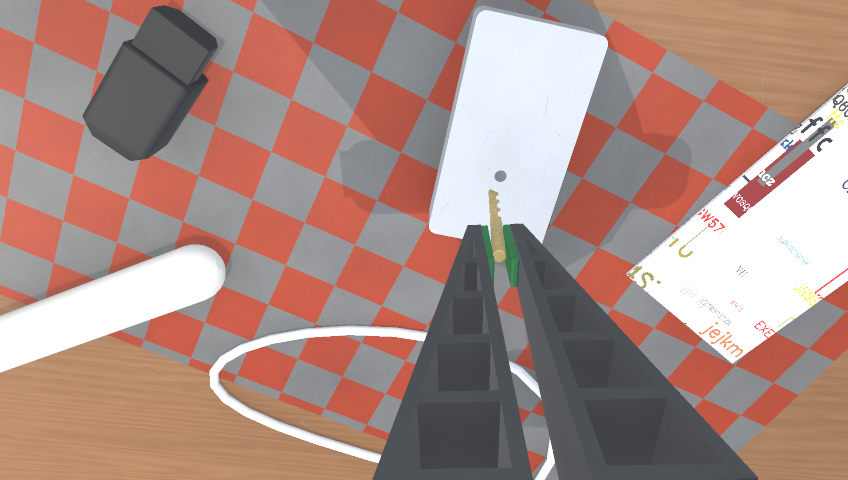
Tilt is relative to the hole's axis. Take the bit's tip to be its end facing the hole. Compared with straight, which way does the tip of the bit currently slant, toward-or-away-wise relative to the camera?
Away from the camera

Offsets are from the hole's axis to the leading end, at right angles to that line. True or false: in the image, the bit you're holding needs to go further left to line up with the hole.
False

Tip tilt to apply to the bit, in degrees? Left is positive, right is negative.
+1.7°

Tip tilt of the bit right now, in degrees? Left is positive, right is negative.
-1.7°

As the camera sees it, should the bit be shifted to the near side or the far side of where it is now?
the near side

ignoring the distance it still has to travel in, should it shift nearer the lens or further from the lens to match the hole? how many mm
nearer the lens, 4 mm
